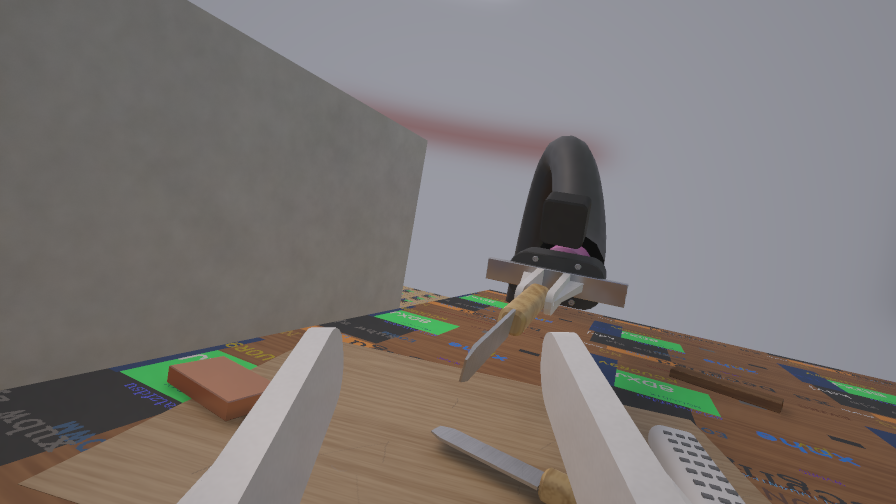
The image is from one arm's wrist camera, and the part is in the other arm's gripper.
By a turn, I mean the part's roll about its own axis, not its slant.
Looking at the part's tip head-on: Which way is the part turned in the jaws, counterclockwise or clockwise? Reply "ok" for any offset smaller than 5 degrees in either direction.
clockwise

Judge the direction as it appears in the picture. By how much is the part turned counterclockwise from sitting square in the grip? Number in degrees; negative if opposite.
-8

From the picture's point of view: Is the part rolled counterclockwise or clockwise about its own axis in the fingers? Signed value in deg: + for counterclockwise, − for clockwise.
-8

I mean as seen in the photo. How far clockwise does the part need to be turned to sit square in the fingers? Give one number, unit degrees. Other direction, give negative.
-8
